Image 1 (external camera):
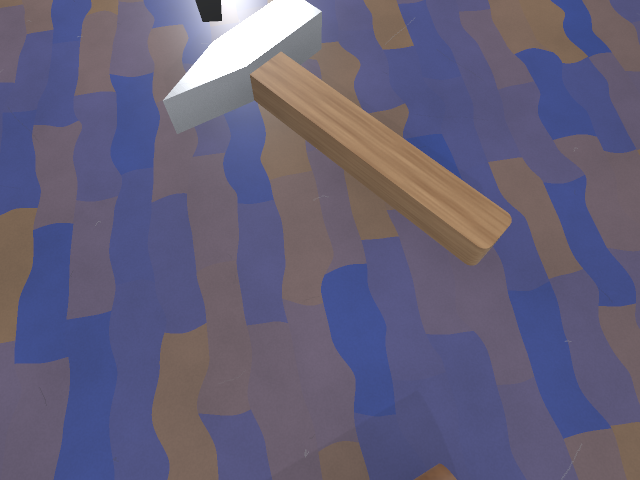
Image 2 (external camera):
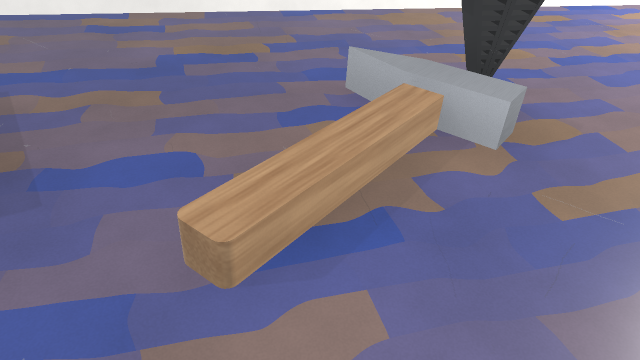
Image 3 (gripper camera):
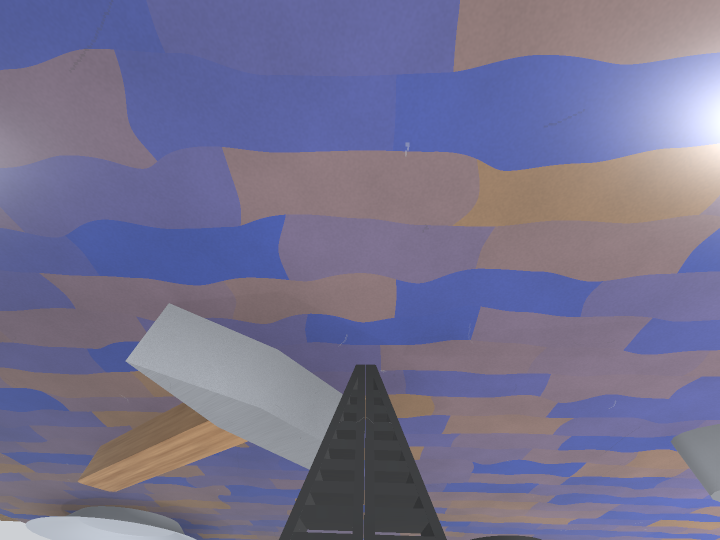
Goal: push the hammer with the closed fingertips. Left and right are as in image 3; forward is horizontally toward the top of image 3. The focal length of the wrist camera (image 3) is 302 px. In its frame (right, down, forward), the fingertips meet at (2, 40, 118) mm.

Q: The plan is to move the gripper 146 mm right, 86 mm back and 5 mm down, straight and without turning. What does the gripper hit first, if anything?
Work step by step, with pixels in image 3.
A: Path of the gripper's tip: (365, 372) to (621, 457)
Height above the table: 11 mm to 6 mm
Nothing is in the way.
Answer: Nothing
